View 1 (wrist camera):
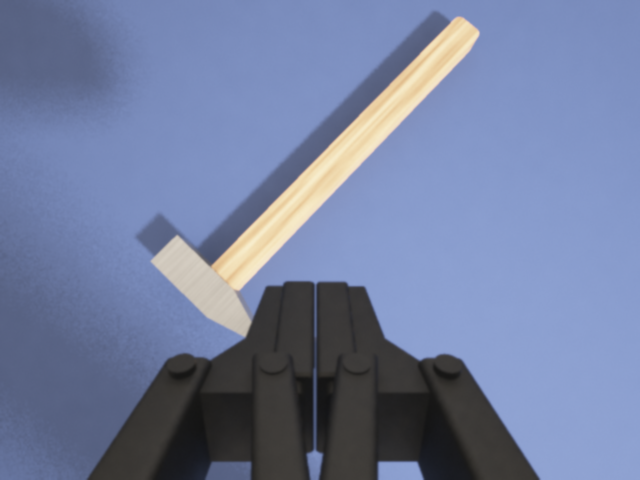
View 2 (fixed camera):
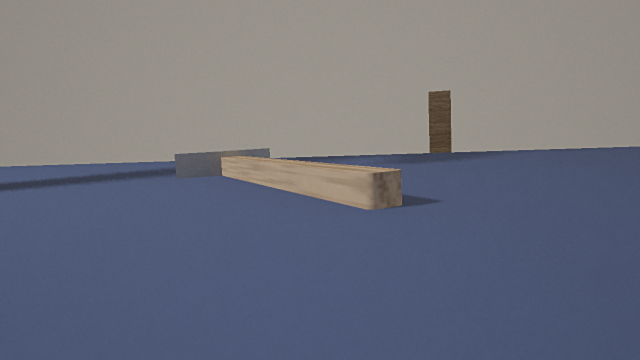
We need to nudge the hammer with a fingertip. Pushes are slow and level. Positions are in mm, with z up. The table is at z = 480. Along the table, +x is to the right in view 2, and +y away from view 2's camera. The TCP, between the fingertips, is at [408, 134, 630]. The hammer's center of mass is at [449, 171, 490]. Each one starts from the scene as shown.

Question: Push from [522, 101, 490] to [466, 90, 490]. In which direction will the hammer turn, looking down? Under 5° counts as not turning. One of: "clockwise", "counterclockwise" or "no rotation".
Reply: clockwise

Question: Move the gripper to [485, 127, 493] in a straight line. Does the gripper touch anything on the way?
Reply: Yes

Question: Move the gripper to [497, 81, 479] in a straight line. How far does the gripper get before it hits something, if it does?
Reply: About 157 mm

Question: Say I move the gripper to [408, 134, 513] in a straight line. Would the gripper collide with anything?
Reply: No.
